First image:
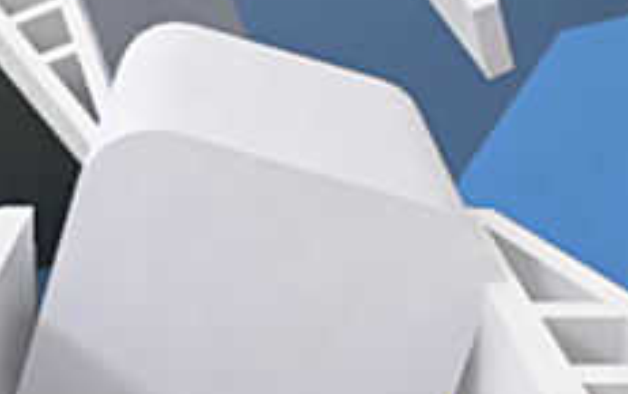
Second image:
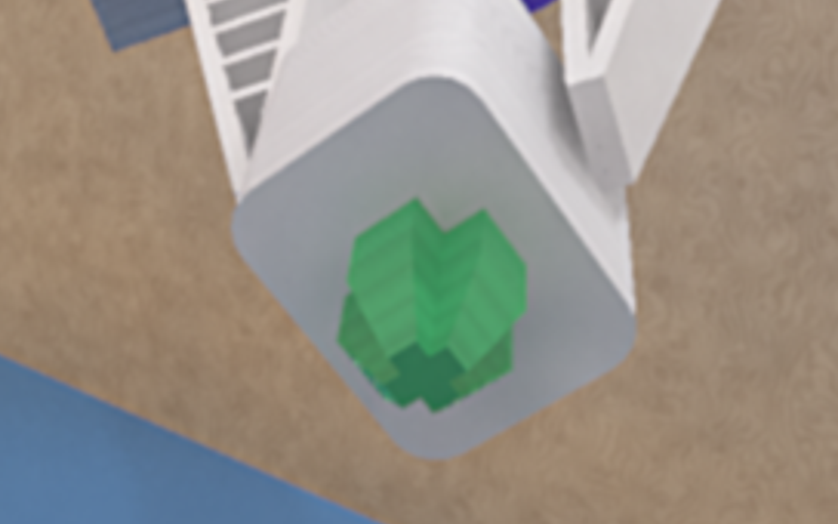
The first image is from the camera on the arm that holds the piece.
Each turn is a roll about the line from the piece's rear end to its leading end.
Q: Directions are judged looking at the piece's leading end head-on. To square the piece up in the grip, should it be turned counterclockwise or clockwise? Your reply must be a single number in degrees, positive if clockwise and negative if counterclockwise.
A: 17
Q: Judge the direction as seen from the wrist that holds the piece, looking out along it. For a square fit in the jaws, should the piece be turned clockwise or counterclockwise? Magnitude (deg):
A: 17° counterclockwise
